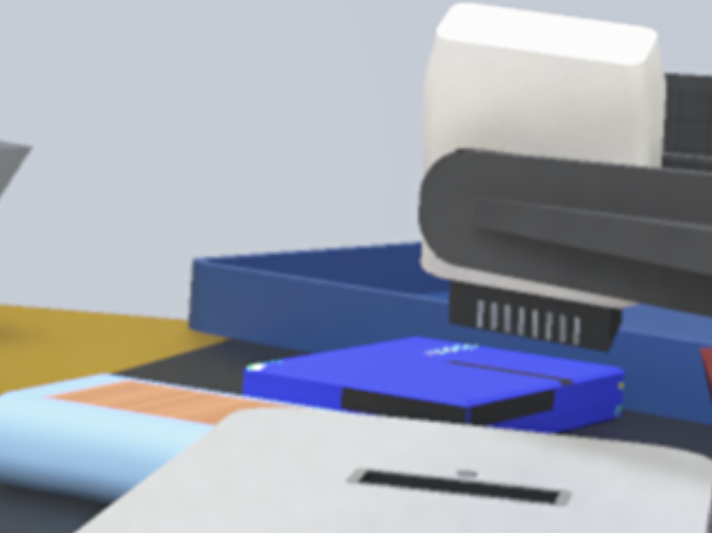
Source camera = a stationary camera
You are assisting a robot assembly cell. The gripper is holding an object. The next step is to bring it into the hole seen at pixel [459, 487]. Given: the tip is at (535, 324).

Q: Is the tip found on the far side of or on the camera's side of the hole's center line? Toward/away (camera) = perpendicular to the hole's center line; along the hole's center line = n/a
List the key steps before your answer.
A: Tip at (535, 324), hole at (459, 487)
Gap along the axis ≈ 10.1 mm
Pushed straight in, it lands at (528, 413)
Its miss has a component of 78.9 px away from the camera
Scale that way ≈ 1.65 px/mm
Offset = 78.9 / 1.65 = 47.8 mm
Answer: far side
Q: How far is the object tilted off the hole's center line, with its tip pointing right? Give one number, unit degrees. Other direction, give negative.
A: +2
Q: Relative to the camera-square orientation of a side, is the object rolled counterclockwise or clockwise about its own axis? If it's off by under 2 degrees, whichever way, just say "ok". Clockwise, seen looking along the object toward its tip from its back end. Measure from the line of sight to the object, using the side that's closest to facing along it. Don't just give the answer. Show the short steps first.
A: Across its tip, its midline runs from (456, 310) to (615, 338)
Square to the camera, that would run from (453, 320) to (617, 328)
So it's rolled about 14° clockwise
Answer: clockwise
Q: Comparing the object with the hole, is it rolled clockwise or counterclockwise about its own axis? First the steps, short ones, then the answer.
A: Across its tip, its midline runs from (456, 310) to (615, 338)
Matched to the hole, that would run from (454, 316) to (617, 332)
So it's rolled about 8° clockwise
Answer: clockwise
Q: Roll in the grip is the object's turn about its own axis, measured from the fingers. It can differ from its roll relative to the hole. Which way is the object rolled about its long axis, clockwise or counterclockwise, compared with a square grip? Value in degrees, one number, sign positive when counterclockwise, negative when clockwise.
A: +28
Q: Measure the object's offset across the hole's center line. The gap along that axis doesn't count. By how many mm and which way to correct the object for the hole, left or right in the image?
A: 6.5 mm left
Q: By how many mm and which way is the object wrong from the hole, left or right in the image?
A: 6.5 mm right
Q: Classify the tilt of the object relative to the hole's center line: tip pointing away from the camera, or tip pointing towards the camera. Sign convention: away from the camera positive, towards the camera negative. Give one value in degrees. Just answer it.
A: +26
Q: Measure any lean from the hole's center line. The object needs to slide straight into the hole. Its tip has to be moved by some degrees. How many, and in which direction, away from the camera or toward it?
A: 26 degrees, toward the camera.
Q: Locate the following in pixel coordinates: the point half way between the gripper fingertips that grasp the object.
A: (502, 200)
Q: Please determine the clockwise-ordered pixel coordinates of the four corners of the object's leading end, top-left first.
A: (464, 295), (622, 323), (608, 354), (448, 325)
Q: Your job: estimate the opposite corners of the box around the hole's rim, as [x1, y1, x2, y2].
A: [356, 470, 560, 504]
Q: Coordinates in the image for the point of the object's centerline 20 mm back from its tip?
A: (540, 169)
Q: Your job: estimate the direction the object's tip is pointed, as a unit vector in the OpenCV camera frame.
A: [0.06, 0.86, 0.50]
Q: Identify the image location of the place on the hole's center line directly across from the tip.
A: (467, 382)
